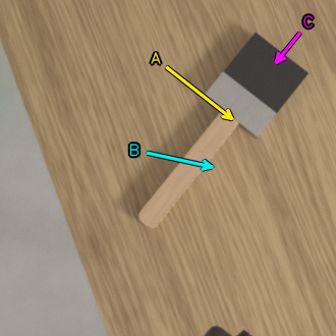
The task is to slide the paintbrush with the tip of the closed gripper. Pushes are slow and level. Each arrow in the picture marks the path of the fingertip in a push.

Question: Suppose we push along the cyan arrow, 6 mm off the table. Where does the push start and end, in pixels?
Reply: From [147, 153] to [211, 166]

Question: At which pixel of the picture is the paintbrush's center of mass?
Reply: [230, 116]

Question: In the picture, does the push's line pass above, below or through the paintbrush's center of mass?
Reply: Below it

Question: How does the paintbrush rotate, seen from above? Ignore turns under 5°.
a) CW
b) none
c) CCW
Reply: c
